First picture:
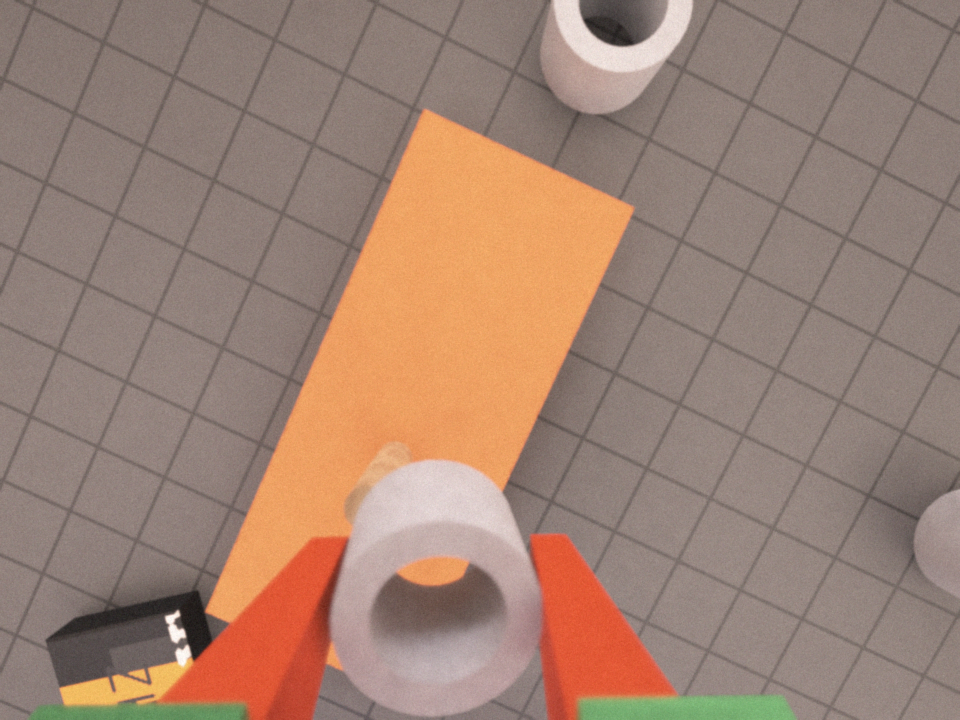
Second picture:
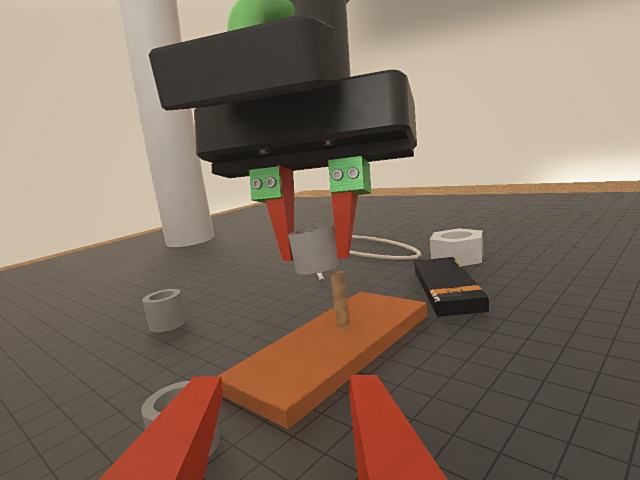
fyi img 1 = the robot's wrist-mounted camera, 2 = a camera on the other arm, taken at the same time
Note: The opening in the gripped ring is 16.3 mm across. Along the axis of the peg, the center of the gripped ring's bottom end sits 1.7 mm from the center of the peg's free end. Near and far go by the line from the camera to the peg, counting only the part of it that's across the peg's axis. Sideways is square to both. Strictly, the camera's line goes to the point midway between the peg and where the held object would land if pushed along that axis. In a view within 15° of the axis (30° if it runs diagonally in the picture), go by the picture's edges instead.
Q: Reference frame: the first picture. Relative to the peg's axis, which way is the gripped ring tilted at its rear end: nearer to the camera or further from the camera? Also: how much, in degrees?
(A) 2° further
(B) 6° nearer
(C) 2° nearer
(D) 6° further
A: A
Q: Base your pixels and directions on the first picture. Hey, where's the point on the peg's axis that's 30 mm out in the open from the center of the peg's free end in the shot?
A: (311, 606)
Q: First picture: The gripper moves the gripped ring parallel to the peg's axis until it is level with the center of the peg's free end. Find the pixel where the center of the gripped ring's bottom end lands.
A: (435, 532)
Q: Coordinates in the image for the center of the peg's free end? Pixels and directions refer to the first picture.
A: (366, 508)
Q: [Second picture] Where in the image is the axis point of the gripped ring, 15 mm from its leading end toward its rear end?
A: (313, 241)
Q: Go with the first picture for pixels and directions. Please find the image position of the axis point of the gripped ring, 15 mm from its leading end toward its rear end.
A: (437, 590)
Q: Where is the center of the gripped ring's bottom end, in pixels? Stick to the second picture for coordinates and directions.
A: (319, 268)
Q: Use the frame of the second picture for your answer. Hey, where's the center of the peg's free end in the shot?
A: (336, 273)
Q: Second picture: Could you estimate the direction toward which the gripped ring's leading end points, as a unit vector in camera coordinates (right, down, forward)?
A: [0.20, 0.97, 0.13]
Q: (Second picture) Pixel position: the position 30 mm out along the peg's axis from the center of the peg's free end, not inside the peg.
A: (329, 217)
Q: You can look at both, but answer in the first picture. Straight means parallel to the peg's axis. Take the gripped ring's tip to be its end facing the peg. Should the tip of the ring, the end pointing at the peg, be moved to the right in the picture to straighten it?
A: Yes
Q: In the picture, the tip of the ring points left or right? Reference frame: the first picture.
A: left
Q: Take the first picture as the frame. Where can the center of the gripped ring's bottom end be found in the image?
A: (434, 536)
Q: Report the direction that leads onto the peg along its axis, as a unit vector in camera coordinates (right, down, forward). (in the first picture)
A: [-0.01, -0.08, 1.00]
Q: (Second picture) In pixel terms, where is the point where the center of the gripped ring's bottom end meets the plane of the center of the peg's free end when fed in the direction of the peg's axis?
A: (319, 271)
